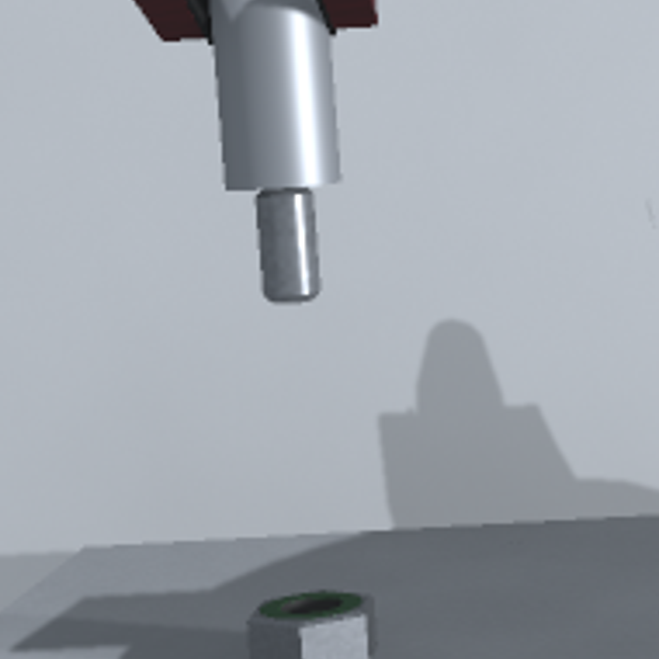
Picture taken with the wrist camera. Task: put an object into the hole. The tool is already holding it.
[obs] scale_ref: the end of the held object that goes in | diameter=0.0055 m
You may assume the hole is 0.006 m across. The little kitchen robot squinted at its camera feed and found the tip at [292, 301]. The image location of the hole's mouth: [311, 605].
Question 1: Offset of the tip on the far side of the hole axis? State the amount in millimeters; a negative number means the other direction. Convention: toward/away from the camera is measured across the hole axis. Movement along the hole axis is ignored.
-0.7
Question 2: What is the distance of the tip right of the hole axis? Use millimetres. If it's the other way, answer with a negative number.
+0.4
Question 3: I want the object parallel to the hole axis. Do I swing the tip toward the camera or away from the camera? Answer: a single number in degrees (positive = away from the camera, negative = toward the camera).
-2
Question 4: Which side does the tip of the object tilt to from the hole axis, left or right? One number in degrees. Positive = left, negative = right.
0
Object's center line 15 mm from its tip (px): [280, 143]
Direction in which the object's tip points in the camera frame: [0.07, 0.99, 0.08]
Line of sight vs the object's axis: 84°
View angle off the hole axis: 76°
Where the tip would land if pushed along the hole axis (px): [315, 607]
